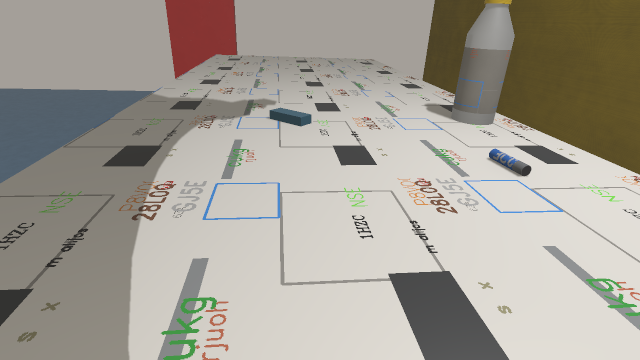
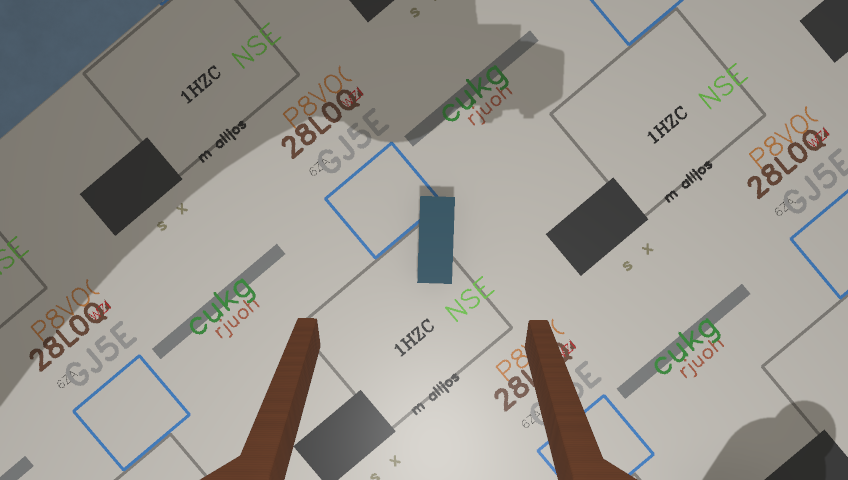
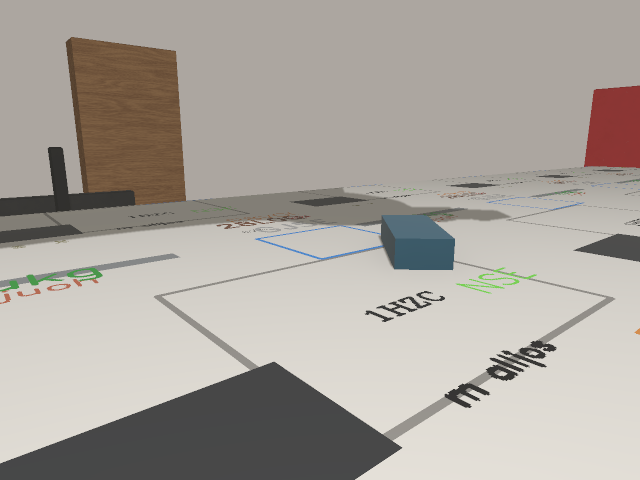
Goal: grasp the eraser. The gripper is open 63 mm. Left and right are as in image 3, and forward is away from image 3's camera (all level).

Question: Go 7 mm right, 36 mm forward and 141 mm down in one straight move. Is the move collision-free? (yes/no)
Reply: yes
